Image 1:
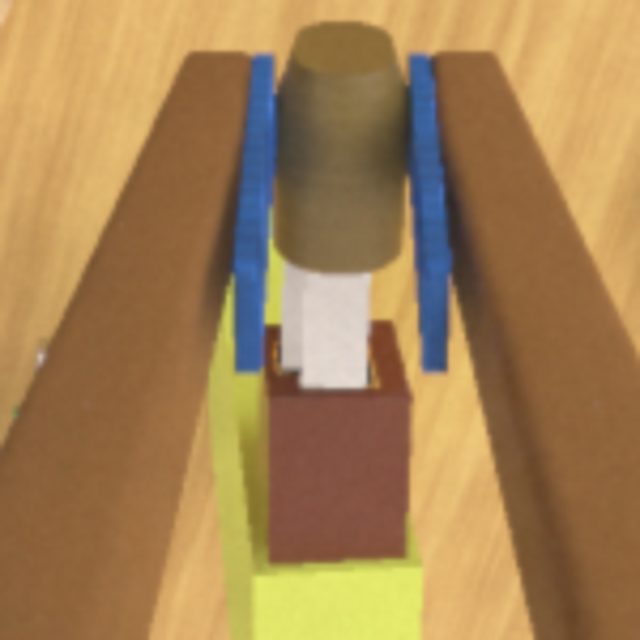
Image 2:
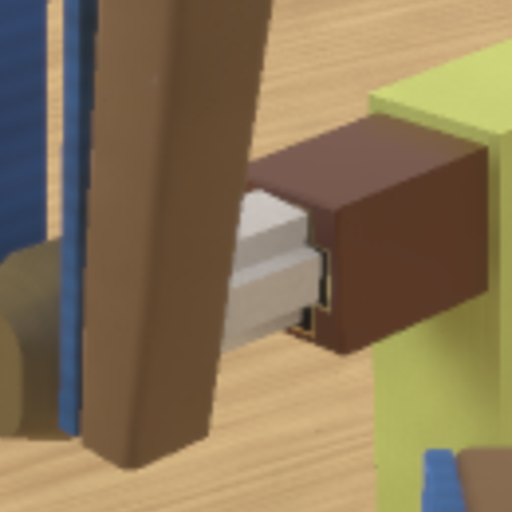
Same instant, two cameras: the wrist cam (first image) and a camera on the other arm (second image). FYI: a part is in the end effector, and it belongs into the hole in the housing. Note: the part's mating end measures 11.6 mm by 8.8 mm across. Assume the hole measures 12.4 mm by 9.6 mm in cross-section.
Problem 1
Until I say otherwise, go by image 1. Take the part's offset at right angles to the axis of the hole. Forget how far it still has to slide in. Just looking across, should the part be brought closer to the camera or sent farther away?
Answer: farther away
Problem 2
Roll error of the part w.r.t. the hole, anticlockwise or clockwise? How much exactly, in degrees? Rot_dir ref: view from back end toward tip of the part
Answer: Clockwise, 6°
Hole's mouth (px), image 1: (333, 356)
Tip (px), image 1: (333, 358)
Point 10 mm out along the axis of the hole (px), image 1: (334, 273)
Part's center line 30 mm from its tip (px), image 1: (342, 101)
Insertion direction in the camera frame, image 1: [-0.02, 0.91, 0.42]
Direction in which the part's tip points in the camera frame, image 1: [-0.03, 0.90, 0.44]
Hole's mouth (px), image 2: (284, 264)
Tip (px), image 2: (282, 255)
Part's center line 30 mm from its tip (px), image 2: (39, 348)
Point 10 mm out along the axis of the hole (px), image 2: (208, 296)
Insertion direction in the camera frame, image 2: [0.74, -0.36, 0.57]
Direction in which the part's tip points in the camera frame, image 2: [0.74, -0.34, 0.58]
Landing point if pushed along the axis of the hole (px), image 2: (284, 254)
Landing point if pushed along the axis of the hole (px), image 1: (333, 361)
